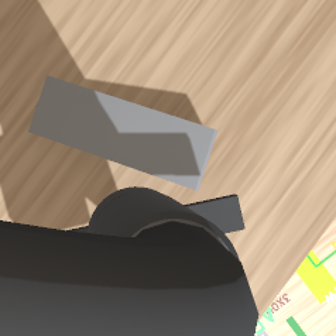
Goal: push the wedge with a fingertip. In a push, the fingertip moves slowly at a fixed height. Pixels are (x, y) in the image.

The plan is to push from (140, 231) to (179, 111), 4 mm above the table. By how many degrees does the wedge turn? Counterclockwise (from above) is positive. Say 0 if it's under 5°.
47

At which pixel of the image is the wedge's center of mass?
(141, 138)

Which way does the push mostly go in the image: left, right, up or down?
up
